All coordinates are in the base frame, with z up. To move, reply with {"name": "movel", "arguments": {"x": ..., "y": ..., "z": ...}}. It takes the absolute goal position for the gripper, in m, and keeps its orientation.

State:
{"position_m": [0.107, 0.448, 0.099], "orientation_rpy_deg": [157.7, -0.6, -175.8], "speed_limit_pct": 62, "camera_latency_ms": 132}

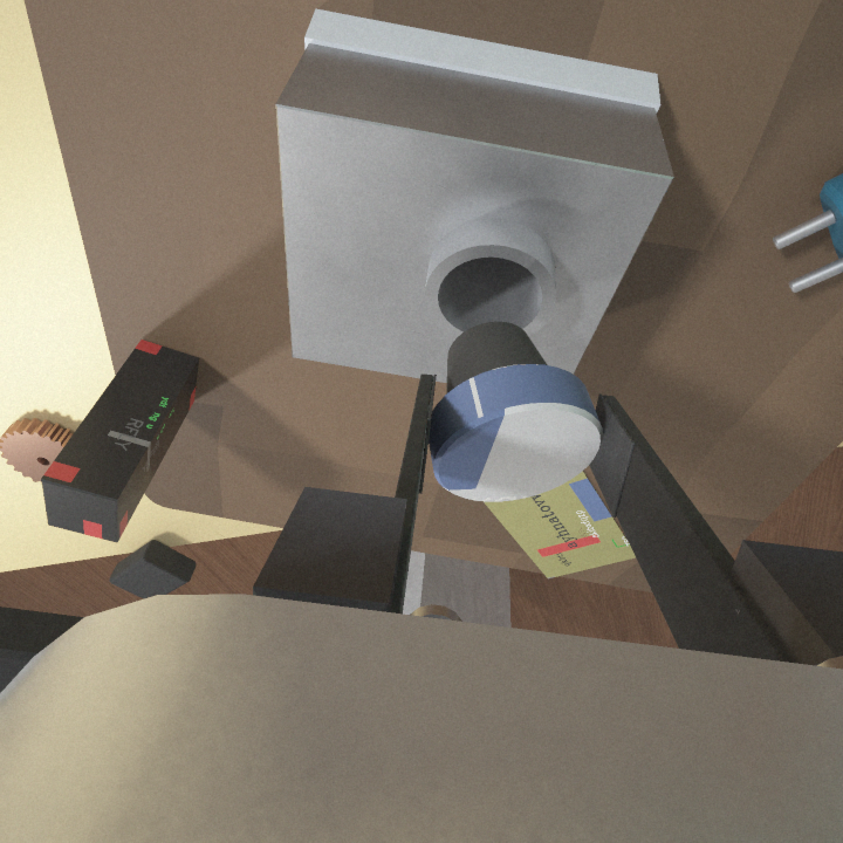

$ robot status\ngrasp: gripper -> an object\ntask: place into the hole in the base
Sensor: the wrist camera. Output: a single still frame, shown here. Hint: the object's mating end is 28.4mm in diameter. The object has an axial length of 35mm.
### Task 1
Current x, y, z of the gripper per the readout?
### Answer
[0.107, 0.448, 0.099]
